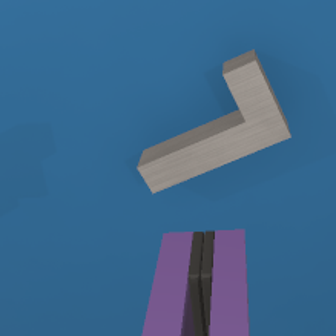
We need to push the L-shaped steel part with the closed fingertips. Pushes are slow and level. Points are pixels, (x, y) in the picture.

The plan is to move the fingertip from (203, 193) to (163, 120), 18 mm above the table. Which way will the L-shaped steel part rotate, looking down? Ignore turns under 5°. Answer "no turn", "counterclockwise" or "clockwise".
clockwise
